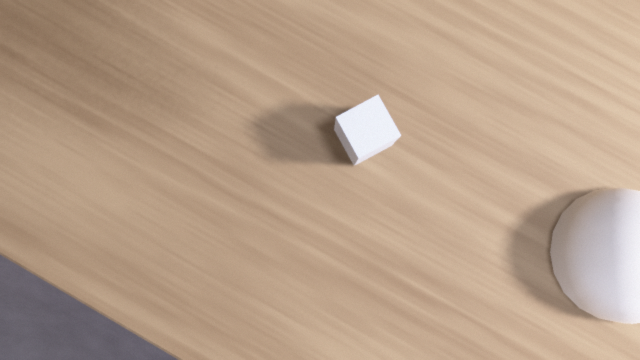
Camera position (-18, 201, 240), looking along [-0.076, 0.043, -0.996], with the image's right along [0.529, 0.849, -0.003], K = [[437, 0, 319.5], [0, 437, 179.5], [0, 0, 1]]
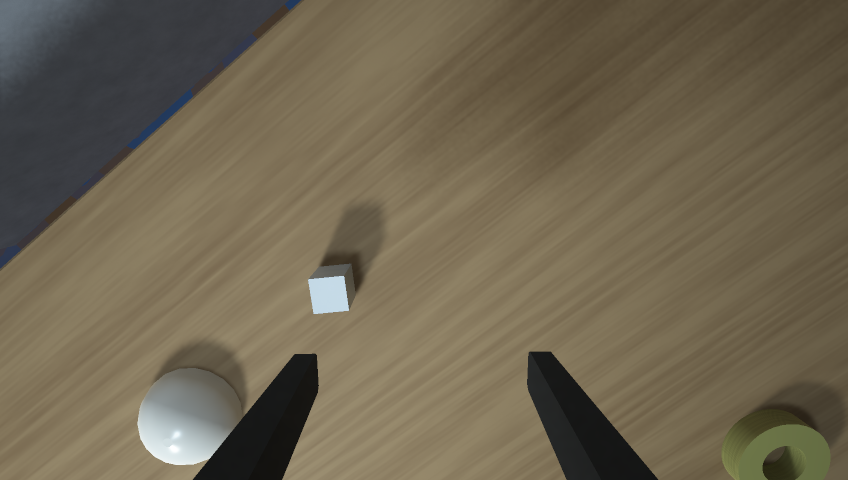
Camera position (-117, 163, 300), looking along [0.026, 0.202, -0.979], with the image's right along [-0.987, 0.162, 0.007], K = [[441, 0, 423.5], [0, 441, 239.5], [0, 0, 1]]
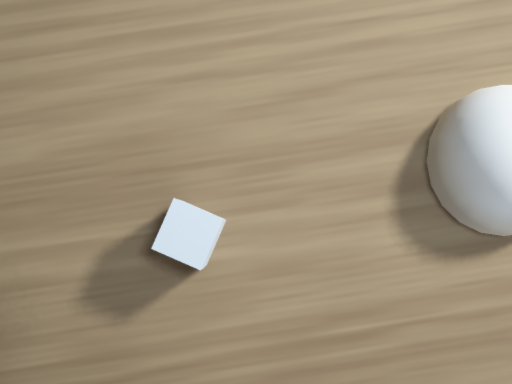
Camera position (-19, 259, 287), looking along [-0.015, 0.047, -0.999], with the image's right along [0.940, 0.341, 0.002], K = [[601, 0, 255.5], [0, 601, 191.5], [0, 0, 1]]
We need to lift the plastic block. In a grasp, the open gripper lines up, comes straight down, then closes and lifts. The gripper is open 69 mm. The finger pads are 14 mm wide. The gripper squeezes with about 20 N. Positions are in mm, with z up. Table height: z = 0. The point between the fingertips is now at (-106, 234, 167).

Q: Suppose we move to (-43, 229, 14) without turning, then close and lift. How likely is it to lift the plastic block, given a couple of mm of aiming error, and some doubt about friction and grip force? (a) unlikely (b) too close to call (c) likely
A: b

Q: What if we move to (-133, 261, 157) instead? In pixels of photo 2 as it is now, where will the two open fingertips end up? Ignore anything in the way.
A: (413, 414) and (603, 412)

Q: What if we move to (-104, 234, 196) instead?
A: (283, 427) and (544, 424)
